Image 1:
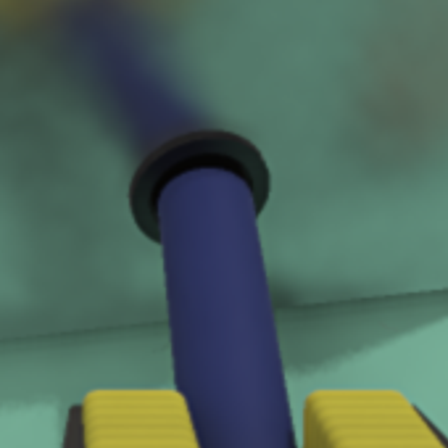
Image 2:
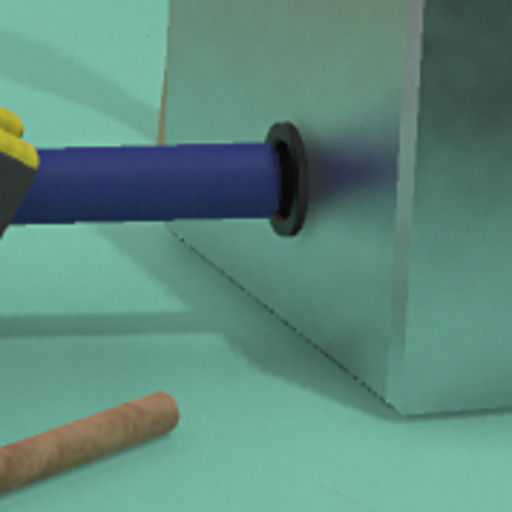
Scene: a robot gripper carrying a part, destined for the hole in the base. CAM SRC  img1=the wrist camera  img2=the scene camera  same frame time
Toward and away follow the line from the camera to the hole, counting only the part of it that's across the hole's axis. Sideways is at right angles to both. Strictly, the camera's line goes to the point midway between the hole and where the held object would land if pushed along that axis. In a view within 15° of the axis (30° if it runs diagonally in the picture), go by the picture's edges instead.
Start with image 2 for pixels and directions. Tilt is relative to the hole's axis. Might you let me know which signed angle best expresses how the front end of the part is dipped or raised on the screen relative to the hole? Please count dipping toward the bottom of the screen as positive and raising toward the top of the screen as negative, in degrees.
+2°
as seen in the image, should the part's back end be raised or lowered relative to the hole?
it should be lowered.
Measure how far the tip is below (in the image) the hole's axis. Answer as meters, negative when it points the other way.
0.0000
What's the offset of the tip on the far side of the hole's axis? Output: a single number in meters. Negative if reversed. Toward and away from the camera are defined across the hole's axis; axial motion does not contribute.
-0.0002
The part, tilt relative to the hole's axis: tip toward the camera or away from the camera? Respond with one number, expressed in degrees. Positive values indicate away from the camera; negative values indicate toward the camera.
-9
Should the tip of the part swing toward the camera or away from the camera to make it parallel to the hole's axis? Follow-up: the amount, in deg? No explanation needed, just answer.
9 degrees away
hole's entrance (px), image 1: [201, 195]
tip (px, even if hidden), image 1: [204, 199]
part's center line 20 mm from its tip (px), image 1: [221, 322]
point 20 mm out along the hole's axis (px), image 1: [247, 314]
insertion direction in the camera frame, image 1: [-0.16, -0.62, 0.77]
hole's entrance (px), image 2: [280, 179]
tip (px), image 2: [275, 180]
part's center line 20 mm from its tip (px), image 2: [139, 183]
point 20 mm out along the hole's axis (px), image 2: [149, 187]
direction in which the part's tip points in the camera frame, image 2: [0.99, -0.05, 0.13]
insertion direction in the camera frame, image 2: [0.96, -0.10, 0.28]
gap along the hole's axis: 0.0008 m
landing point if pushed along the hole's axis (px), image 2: [280, 179]
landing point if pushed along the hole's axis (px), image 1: [202, 195]
